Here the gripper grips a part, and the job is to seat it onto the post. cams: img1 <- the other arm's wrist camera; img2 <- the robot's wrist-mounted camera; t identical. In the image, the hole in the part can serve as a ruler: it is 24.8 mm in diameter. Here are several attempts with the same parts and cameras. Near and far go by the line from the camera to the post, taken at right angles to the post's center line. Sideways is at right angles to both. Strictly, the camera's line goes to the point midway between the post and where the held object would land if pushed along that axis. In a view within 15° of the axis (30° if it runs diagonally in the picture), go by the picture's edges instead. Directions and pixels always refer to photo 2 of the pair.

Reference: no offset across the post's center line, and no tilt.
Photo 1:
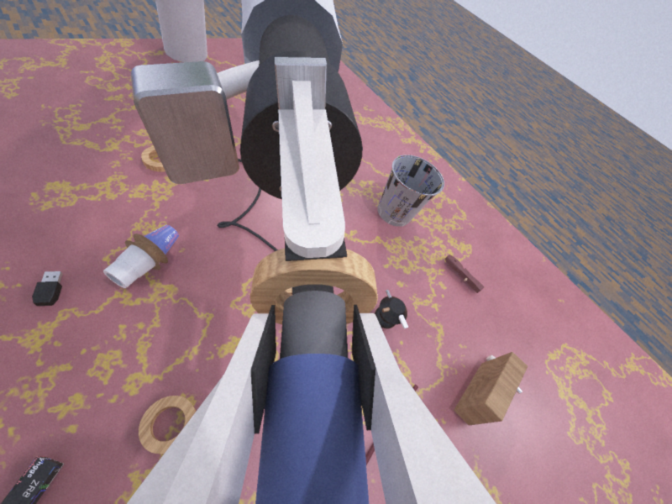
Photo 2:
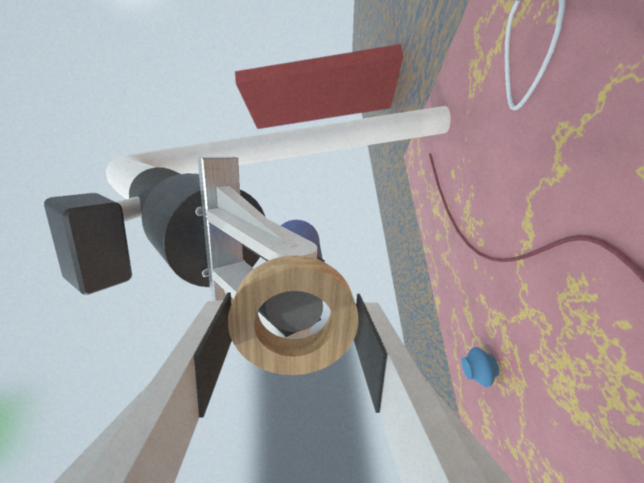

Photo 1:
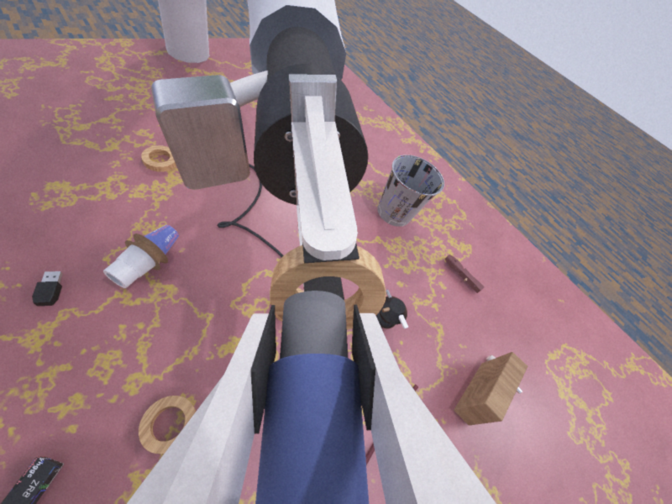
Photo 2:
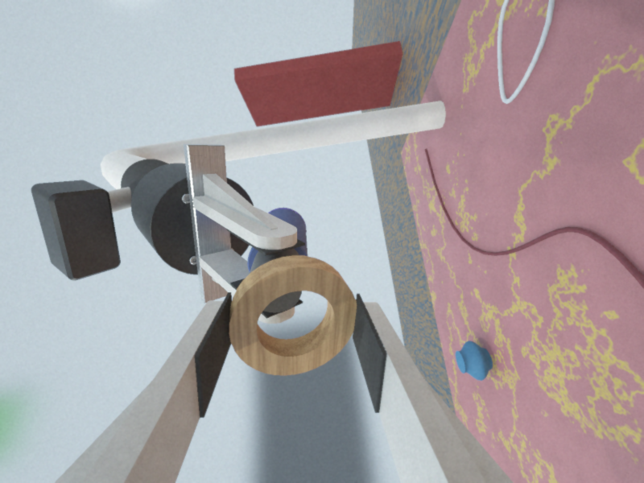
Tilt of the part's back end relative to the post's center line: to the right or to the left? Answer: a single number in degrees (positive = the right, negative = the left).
11
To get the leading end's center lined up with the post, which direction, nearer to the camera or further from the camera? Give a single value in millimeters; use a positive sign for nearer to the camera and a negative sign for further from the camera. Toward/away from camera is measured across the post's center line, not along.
4
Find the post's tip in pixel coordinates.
[274, 289]

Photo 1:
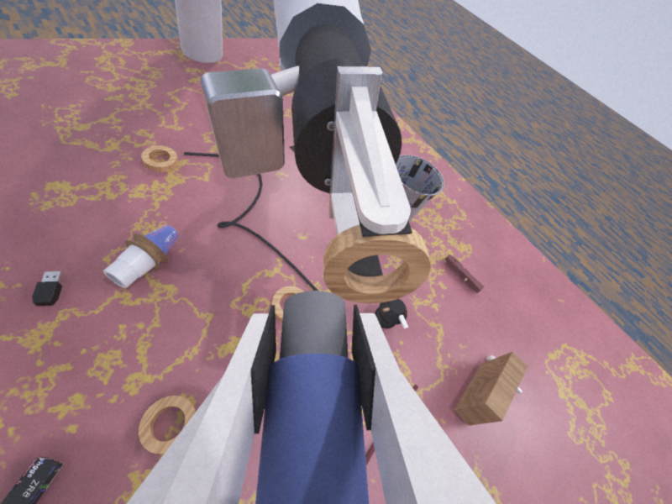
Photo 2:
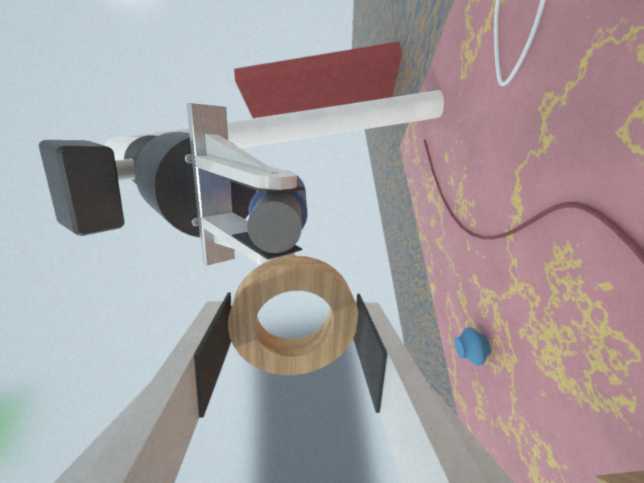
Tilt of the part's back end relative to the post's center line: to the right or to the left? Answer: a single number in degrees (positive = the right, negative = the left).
4
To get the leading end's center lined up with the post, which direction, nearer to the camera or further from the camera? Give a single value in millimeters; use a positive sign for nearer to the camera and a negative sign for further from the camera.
23
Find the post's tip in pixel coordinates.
[274, 228]

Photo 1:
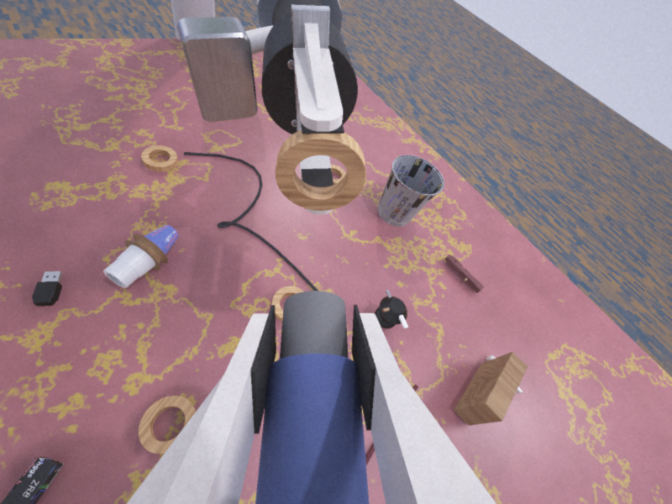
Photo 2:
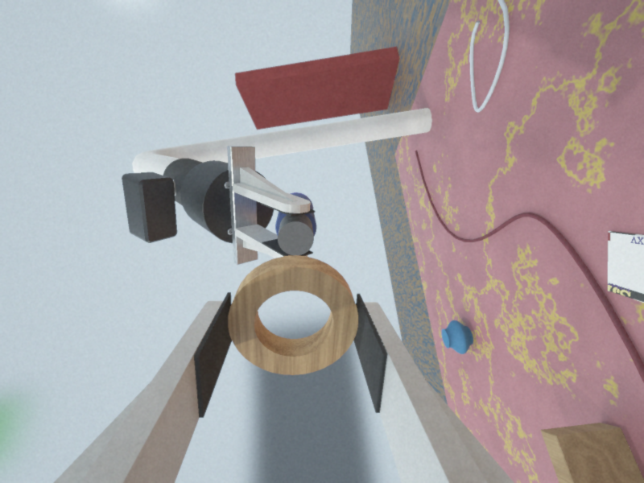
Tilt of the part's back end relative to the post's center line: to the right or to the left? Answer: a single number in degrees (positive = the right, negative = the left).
0
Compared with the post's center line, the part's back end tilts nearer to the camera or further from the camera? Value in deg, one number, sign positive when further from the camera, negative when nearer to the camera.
0
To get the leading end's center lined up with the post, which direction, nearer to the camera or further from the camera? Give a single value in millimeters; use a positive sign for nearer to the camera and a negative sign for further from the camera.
2
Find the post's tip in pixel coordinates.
[295, 238]

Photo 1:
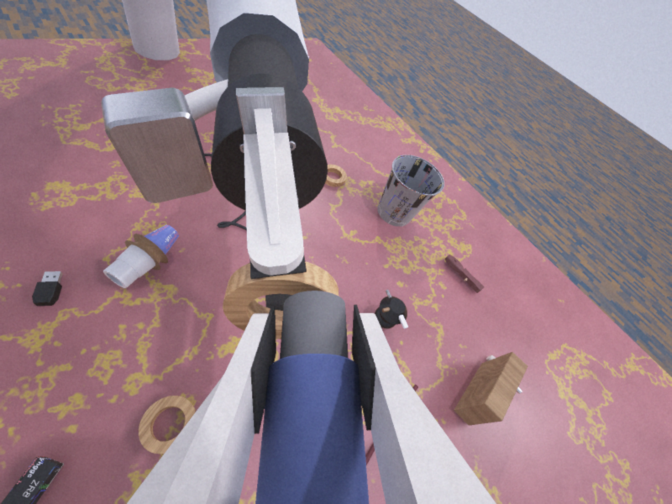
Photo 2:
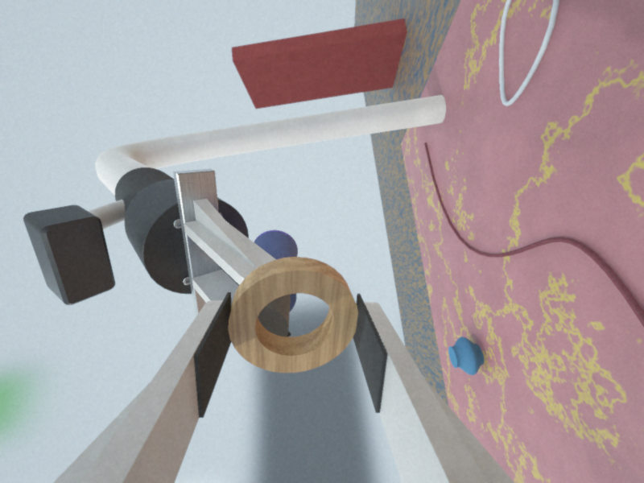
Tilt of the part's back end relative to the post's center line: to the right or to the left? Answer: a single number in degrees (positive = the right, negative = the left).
5
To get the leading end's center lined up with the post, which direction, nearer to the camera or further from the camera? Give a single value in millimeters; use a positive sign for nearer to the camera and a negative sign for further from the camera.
-12
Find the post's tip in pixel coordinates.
[261, 329]

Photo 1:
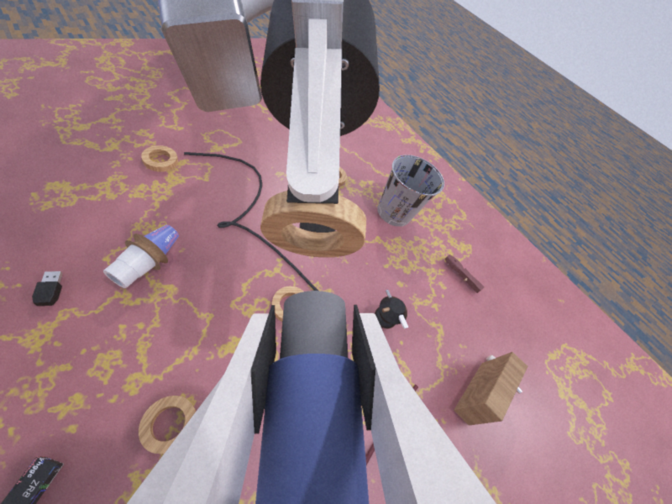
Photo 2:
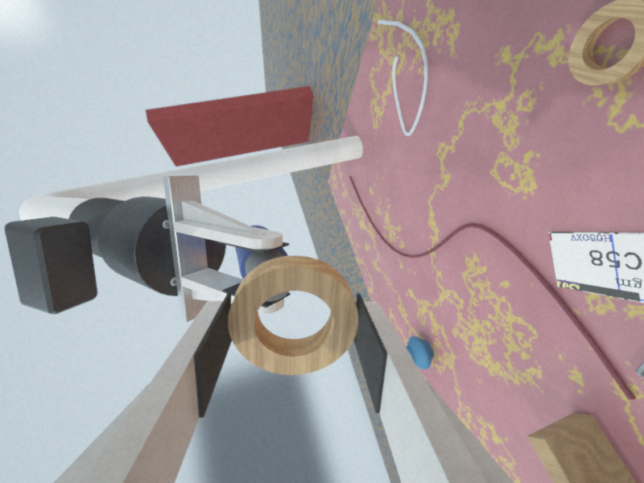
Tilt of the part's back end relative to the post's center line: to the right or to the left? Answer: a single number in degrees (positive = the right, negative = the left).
-16
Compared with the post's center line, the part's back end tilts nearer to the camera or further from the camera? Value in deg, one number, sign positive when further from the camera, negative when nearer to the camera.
1
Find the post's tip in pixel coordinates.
[271, 280]
